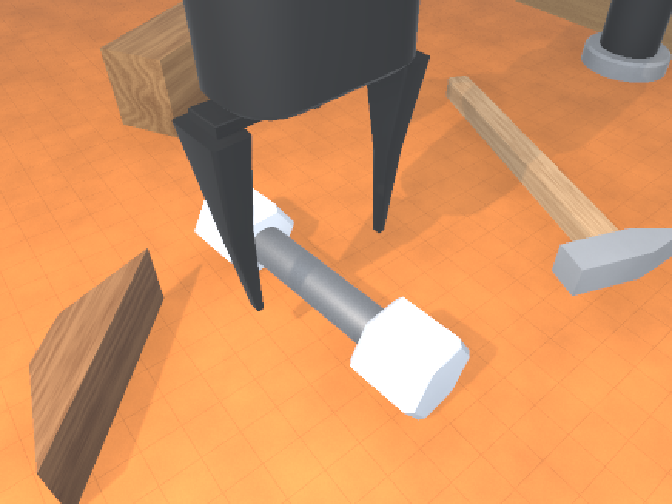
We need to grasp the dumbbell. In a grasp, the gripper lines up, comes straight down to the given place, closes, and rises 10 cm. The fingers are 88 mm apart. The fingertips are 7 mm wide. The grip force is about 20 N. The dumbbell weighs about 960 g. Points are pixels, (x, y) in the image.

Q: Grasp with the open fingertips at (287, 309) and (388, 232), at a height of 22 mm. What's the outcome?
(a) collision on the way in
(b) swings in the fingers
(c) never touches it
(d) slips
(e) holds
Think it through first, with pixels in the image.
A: Way in: clear.
The fingers overlap it by 13 mm from their tips.
Width at the pads: 23 mm
Once gripped, the pads press on it head-on.
Weight: about 960 g
Center of mass: (318, 285), 0 mm horizontally from the middle of where it's gripped
The pads can hold that.
Answer: e
